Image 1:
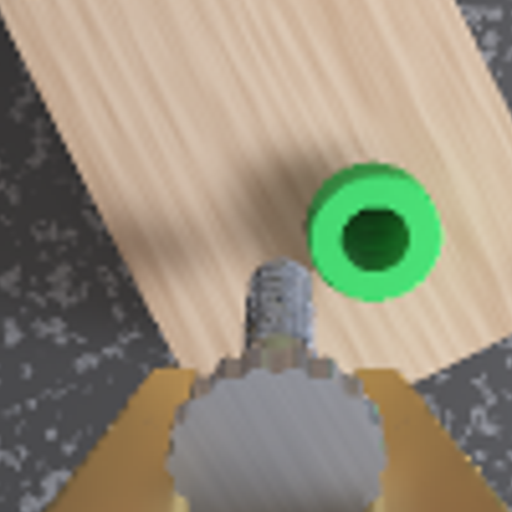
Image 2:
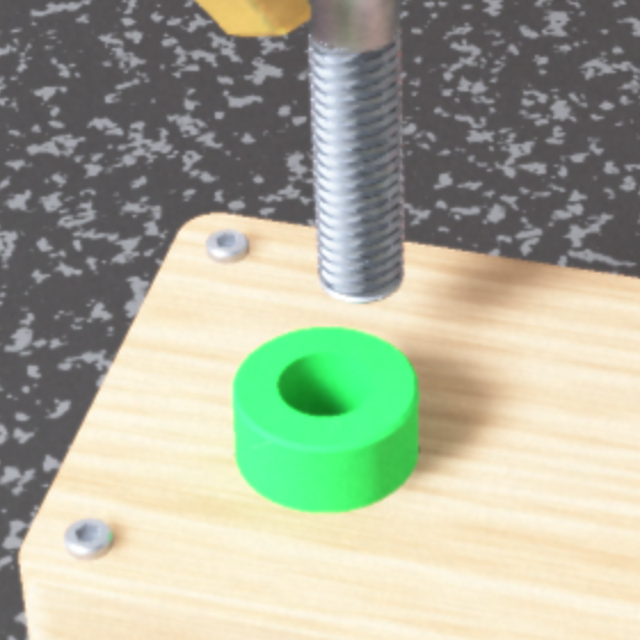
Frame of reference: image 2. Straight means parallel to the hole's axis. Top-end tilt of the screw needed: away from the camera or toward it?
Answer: The top end needs tilting 2° toward the camera.
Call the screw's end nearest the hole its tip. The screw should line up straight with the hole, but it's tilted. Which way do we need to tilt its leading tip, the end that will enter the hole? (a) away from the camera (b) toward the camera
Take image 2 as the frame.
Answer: a
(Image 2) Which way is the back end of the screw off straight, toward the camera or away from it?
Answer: Away from the camera, by 2°.
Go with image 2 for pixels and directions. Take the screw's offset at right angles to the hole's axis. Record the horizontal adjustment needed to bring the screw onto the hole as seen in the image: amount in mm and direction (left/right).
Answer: 3.4 mm left
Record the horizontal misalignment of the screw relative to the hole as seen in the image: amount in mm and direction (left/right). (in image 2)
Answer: 3.4 mm right
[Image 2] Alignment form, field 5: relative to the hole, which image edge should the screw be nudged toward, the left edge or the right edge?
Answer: Left edge
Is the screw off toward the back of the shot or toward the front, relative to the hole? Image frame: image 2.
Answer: Toward the back
